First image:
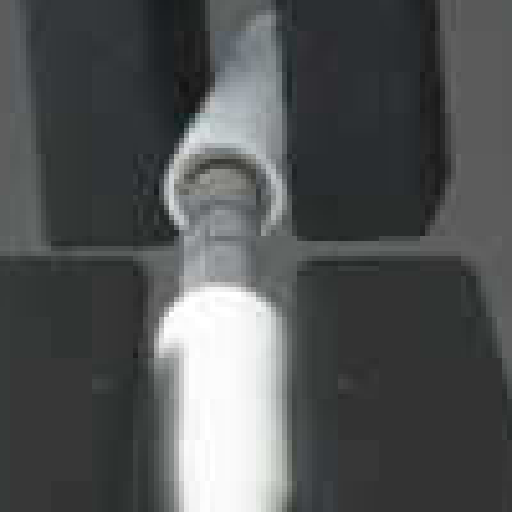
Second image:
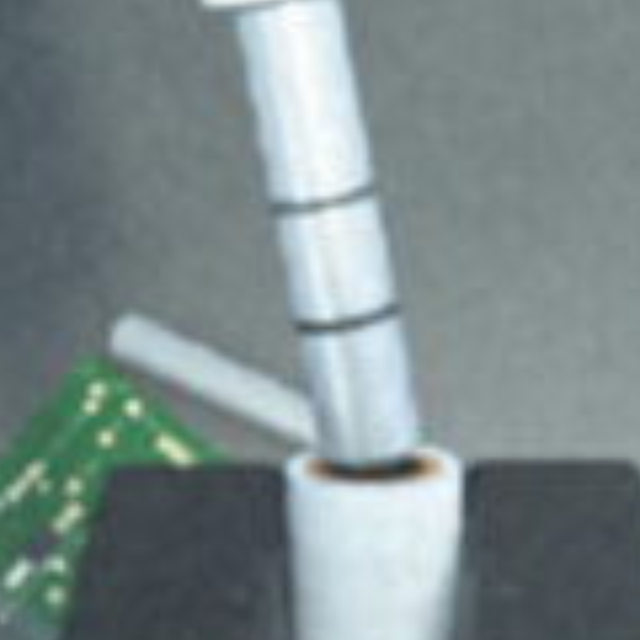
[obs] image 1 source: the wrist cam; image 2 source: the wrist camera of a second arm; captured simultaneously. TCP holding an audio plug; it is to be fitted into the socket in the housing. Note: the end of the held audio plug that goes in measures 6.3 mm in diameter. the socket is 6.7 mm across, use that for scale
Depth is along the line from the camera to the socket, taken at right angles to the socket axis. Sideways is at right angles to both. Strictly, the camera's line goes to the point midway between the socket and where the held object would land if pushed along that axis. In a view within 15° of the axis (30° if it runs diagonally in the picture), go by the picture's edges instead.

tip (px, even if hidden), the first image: (222, 196)
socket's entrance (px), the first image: (223, 193)
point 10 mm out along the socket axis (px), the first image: (202, 239)
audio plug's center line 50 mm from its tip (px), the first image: (221, 487)
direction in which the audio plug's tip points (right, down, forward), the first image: [-0.01, -0.25, 0.97]
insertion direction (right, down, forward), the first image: [0.16, -0.27, 0.95]
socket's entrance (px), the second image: (373, 467)
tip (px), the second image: (373, 459)
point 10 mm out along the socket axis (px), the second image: (372, 311)
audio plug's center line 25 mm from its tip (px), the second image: (297, 68)
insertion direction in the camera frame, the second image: [0.01, 0.99, 0.15]
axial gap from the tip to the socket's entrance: 0.5 mm
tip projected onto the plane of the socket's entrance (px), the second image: (373, 466)
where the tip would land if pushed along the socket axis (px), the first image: (223, 193)
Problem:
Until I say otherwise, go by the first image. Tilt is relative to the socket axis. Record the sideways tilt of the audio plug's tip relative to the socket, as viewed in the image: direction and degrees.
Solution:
Left, 9°
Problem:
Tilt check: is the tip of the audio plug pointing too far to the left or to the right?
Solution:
left
